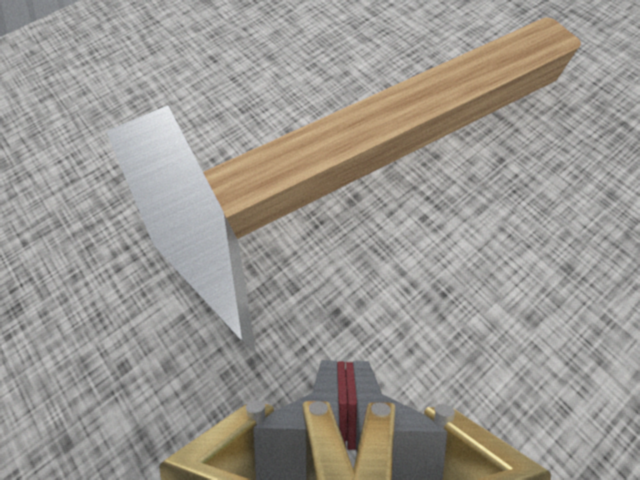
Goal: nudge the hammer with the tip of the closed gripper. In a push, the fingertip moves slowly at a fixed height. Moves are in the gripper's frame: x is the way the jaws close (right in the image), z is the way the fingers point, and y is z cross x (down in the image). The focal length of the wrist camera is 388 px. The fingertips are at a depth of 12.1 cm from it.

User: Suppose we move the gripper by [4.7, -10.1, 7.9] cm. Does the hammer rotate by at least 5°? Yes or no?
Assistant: Yes

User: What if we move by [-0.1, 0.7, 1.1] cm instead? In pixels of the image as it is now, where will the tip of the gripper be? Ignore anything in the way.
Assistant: [339, 381]

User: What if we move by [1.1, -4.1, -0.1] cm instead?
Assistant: [386, 258]
